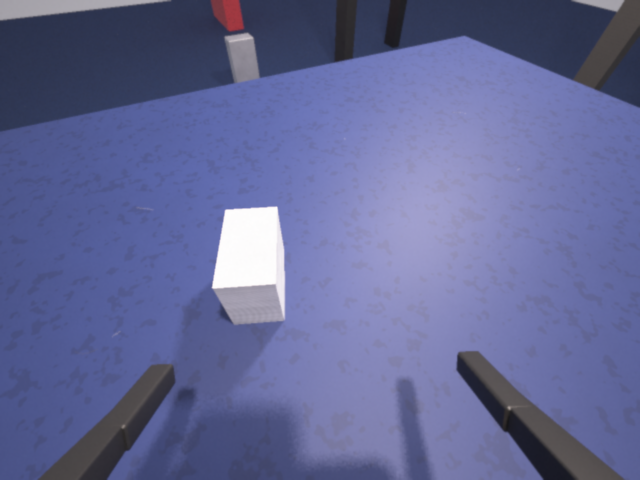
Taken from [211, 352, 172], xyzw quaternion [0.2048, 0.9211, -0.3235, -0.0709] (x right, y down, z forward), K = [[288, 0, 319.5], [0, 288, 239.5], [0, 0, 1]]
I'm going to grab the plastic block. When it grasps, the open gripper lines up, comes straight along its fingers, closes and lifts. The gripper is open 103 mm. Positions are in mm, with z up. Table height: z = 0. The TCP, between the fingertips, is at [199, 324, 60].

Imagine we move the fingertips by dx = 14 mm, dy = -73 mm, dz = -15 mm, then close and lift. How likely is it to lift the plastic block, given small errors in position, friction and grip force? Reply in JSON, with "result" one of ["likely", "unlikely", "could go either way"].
{"result": "likely"}

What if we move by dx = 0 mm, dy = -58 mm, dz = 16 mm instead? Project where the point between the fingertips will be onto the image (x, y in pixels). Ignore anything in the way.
[261, 230]

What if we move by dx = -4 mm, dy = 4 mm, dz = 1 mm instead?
[332, 372]

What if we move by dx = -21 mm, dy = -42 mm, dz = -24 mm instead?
[320, 287]

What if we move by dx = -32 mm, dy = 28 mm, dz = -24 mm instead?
[418, 413]

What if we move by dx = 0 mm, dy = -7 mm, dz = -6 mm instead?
[310, 354]

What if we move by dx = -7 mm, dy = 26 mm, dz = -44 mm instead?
[357, 445]

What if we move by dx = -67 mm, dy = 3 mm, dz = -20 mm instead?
[448, 322]
